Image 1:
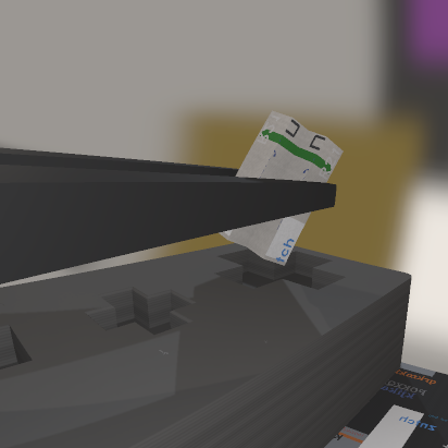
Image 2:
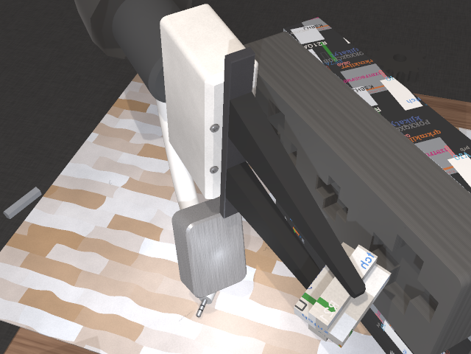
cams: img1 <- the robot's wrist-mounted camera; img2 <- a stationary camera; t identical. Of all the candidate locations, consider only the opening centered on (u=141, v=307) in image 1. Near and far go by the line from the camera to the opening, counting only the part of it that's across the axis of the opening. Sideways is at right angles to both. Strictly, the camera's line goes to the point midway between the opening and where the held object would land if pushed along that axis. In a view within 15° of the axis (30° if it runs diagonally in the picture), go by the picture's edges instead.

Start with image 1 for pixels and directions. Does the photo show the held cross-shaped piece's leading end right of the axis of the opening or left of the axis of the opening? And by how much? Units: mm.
30 mm right
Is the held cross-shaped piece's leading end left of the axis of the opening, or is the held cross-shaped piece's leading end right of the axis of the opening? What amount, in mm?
30 mm right
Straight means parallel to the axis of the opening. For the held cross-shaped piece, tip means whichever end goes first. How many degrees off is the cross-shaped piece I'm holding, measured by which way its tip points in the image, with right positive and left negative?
-24°
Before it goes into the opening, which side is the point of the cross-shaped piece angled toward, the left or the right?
It's angled toward the left.
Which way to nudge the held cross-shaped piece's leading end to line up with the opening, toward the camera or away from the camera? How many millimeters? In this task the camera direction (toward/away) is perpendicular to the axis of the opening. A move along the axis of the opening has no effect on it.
27 mm toward
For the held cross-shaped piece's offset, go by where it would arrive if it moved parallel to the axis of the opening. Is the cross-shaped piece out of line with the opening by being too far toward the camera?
No
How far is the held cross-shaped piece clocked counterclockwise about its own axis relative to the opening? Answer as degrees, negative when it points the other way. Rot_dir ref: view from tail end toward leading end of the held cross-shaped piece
-7
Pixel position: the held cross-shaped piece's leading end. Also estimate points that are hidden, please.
[248, 244]
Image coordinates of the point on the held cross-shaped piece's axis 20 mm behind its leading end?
[277, 185]
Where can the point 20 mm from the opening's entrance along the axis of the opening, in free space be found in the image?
[138, 224]
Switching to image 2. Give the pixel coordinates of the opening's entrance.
[331, 198]
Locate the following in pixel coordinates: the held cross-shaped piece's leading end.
[365, 261]
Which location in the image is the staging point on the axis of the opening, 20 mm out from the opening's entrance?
[297, 213]
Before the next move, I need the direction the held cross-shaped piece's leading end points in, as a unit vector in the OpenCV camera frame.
[0.63, -0.70, 0.34]
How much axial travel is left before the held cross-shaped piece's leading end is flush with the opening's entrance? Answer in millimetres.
9 mm
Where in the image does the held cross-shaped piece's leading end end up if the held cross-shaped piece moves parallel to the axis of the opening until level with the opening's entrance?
[382, 252]
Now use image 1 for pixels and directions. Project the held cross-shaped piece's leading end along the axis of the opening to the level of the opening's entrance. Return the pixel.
[247, 274]
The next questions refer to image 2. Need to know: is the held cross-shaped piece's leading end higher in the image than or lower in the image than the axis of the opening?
lower
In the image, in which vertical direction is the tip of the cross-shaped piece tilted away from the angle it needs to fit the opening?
Up
